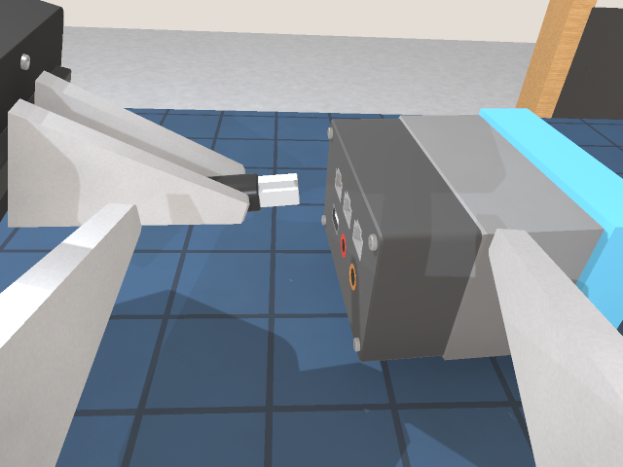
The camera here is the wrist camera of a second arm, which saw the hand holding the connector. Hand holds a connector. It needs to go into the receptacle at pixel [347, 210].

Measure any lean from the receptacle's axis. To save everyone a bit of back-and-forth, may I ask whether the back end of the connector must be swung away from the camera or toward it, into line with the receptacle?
Toward
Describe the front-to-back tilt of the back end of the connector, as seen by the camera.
Leaning away from the camera
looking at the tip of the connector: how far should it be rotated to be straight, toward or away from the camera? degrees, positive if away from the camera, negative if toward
+5°
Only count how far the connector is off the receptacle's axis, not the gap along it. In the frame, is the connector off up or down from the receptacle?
up
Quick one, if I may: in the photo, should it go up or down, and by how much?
Down, 9.1 mm
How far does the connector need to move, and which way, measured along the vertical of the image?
9.1 mm toward the bottom
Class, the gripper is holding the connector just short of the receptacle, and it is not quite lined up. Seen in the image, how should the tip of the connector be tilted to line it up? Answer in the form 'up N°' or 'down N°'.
down 3°
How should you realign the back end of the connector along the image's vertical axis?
Tilt it up
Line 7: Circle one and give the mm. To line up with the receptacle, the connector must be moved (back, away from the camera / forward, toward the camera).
Back, away from the camera, 7.9 mm
